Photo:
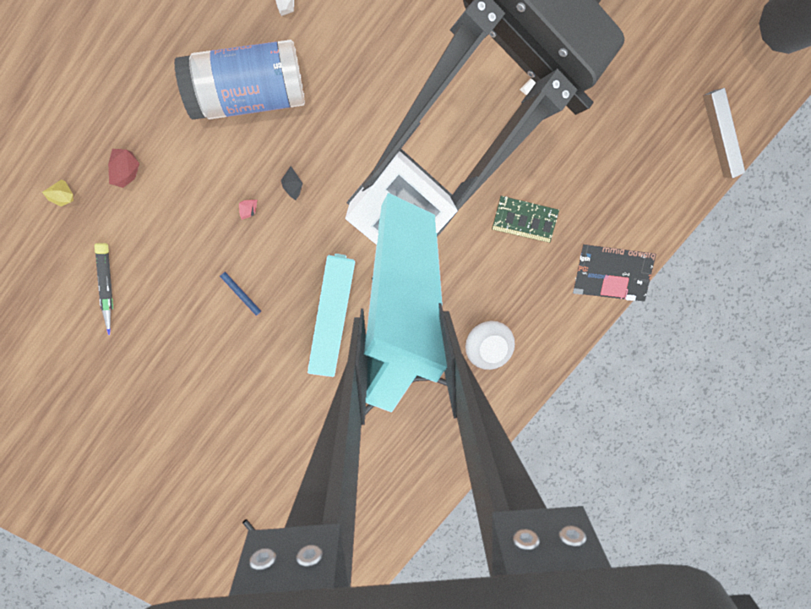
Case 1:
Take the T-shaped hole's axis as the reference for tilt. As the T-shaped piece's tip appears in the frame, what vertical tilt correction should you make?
Tip tilted down

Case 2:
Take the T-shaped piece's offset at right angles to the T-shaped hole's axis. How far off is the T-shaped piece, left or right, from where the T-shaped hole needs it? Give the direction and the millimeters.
1.1 mm left

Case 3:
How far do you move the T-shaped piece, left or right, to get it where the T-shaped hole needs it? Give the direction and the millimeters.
1.1 mm right

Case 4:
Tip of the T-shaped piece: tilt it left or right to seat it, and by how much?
Left by 3°

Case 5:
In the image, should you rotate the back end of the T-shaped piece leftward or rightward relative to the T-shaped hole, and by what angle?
Rightward, 3°

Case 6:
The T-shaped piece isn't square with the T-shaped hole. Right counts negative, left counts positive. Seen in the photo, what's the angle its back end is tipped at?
3°

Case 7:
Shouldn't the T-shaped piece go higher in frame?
Yes

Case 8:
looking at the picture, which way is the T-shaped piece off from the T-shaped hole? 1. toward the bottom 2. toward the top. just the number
1

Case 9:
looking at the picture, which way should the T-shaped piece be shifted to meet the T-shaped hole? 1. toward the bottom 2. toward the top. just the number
2

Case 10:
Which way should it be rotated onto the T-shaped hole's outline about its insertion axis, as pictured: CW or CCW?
CW

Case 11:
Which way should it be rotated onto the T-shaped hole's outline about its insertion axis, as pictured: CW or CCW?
CW

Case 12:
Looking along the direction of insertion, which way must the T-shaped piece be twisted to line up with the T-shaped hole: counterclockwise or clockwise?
clockwise
